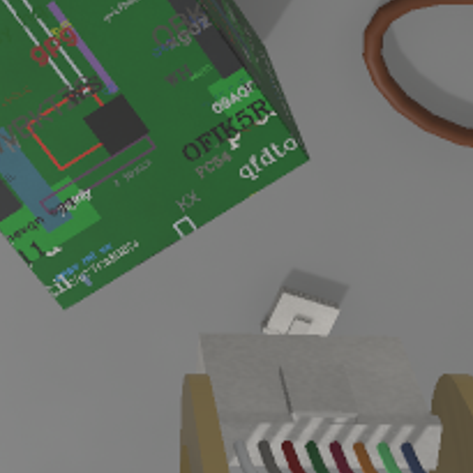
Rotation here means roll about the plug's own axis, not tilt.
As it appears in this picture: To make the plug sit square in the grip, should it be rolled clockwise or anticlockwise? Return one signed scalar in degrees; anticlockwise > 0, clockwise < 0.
1

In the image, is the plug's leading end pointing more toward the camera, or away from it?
Away

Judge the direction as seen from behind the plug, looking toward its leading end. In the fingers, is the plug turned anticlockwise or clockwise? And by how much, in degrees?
1° clockwise

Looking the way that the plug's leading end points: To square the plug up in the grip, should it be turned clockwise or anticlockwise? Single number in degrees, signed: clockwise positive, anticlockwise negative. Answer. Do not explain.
-1

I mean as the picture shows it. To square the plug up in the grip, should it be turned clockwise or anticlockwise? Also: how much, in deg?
1° anticlockwise
